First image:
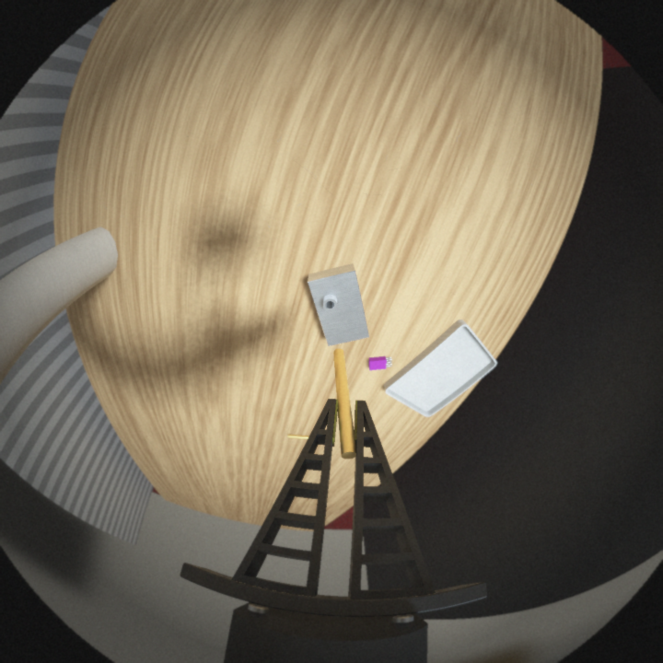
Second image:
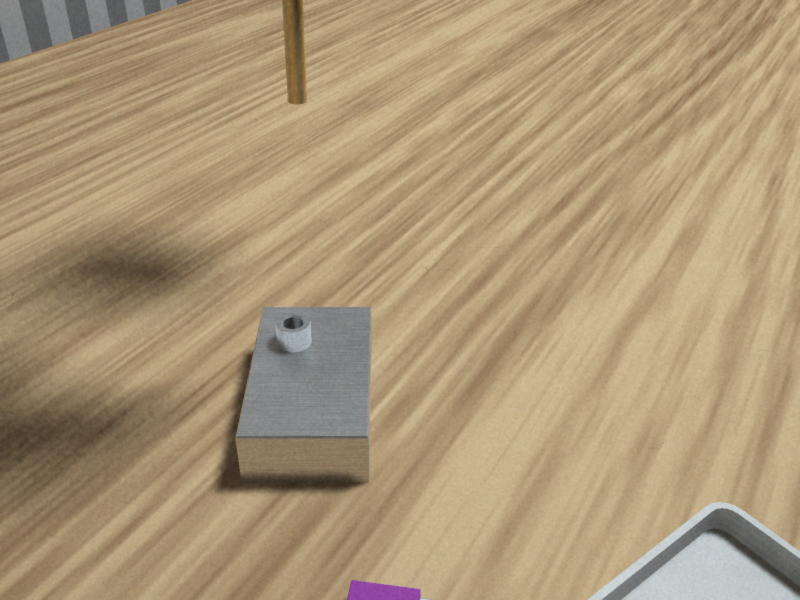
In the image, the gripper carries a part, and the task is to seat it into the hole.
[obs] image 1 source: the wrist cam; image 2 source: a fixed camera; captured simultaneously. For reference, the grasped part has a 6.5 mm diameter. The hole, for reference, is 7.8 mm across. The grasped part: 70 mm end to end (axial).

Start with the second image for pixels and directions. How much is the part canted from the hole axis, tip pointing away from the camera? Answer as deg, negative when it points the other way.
0

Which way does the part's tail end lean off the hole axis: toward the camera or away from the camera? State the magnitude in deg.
0 deg

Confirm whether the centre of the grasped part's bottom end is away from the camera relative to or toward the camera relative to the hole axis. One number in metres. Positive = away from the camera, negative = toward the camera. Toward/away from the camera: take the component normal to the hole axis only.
+0.0089

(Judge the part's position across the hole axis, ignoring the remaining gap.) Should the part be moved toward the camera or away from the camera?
toward the camera
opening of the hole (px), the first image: (330, 305)
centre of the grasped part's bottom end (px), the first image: (338, 352)
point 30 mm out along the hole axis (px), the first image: (330, 321)
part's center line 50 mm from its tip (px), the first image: (345, 418)
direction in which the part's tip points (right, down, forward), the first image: [-0.05, -0.54, 0.84]
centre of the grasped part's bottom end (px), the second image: (297, 100)
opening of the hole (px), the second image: (292, 321)
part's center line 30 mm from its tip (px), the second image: (292, 9)
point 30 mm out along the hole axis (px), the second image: (287, 256)
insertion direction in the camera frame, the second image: [-0.02, 0.81, 0.58]
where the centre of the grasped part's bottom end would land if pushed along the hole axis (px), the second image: (310, 307)
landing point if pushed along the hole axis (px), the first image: (334, 294)
